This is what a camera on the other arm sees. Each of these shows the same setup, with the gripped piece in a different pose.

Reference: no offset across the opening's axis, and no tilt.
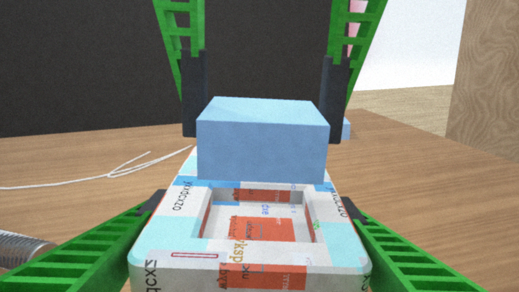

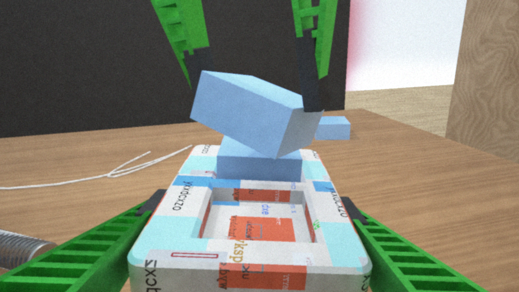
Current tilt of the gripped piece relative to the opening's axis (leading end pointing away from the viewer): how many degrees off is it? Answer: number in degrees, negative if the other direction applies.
0
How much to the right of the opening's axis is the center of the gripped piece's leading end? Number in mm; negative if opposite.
-3.2
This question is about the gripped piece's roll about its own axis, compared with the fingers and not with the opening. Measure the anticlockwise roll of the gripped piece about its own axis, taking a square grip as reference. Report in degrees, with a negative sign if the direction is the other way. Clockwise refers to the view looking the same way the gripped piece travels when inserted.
3
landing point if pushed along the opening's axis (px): (252, 183)
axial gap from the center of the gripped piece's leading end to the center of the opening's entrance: 26.9 mm

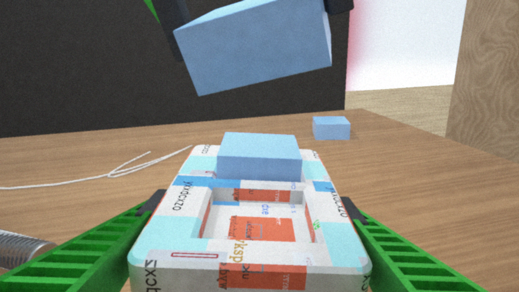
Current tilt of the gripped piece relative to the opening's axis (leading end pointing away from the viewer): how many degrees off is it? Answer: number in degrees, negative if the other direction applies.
10
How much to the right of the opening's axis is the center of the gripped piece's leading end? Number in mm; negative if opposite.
2.2
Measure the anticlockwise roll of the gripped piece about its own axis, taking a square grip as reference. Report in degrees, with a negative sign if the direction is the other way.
-10
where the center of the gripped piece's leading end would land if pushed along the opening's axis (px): (263, 208)
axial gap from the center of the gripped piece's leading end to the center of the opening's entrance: 61.2 mm

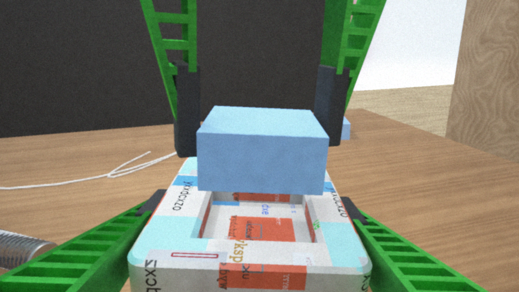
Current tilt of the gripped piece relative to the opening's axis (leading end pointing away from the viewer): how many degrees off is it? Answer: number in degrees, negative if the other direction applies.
0
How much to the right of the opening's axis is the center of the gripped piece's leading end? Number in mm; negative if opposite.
0.2
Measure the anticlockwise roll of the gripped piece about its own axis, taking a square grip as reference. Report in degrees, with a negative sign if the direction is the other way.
-21
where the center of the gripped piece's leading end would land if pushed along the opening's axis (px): (258, 208)
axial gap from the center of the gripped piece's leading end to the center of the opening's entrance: 17.9 mm

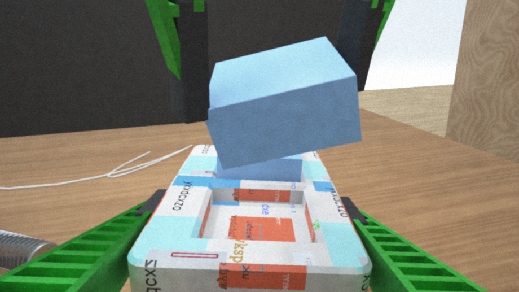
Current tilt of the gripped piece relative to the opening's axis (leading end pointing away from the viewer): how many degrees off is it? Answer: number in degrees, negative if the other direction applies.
14
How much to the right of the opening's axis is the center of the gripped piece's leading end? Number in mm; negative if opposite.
8.6
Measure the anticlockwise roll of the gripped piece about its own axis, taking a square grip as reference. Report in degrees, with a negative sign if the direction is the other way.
-30
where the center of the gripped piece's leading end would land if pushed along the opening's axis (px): (278, 219)
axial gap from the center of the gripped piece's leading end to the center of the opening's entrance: 40.2 mm

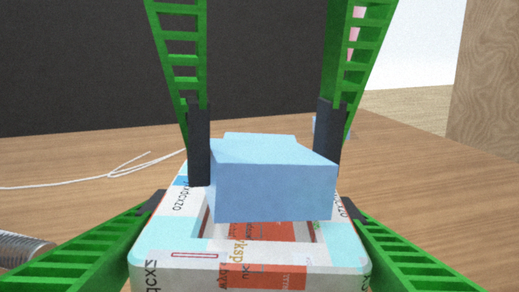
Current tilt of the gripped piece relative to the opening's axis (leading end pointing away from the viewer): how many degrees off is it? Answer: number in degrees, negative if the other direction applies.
-7
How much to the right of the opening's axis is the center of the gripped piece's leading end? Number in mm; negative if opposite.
0.6
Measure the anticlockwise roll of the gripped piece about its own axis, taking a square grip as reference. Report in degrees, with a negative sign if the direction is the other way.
0
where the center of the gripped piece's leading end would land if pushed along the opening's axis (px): (259, 210)
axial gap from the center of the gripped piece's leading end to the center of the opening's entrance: 5.2 mm

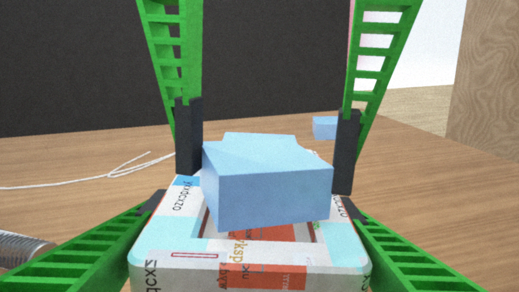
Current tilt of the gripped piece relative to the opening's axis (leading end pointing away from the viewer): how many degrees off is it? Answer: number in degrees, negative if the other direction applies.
-3
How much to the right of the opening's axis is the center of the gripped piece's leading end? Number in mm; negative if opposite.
0.0
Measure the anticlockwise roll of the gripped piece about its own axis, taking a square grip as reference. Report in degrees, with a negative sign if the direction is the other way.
30
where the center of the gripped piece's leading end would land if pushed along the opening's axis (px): (258, 207)
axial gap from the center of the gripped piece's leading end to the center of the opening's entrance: 3.0 mm

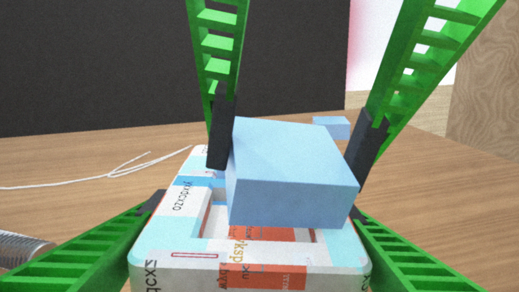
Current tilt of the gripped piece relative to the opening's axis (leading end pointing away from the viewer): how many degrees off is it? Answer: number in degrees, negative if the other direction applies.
13
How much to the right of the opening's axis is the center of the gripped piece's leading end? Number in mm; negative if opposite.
7.7
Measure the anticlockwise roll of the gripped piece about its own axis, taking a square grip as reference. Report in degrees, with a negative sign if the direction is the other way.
9
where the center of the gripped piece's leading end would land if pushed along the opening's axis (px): (275, 207)
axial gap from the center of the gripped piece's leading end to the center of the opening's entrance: 8.8 mm
